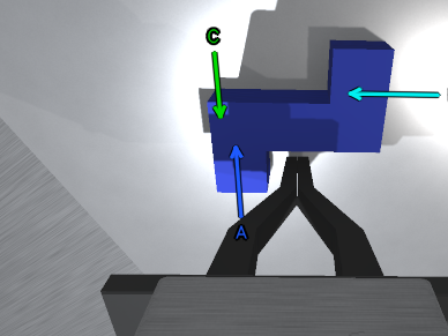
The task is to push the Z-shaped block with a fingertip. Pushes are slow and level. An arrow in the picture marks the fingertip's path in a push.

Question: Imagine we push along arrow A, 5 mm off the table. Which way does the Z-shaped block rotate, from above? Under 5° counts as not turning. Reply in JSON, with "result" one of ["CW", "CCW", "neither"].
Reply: {"result": "CW"}
